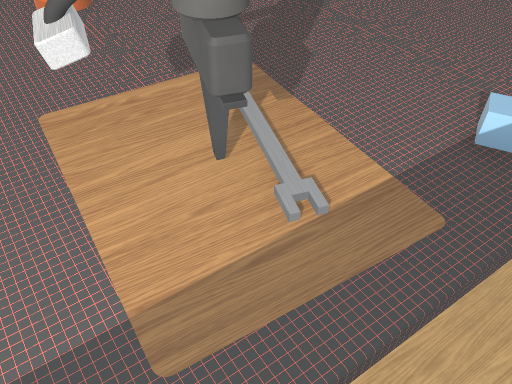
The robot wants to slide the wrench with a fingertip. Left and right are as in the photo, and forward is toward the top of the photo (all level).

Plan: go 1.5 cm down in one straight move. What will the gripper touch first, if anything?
The table
